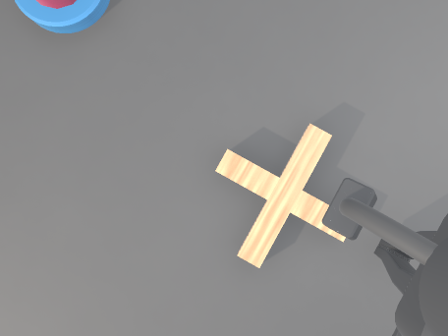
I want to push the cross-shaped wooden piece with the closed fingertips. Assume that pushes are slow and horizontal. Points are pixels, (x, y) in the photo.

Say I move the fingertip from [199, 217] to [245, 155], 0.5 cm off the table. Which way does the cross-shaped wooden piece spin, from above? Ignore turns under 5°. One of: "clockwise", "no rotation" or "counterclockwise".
clockwise

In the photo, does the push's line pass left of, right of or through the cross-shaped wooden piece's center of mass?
Left of it

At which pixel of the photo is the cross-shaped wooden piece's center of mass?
[284, 195]

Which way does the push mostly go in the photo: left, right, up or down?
up
